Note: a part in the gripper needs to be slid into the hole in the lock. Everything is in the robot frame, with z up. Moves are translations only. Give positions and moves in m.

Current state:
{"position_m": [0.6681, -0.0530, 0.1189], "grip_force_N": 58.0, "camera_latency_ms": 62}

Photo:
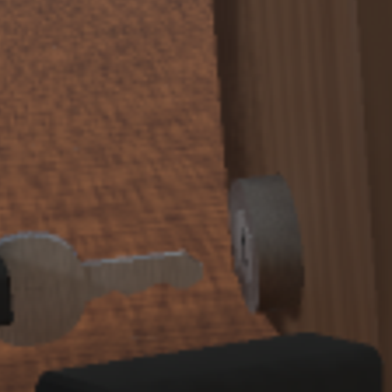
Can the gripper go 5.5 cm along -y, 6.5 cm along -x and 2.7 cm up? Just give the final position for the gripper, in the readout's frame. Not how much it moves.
[0.6031, -0.1080, 0.1459]
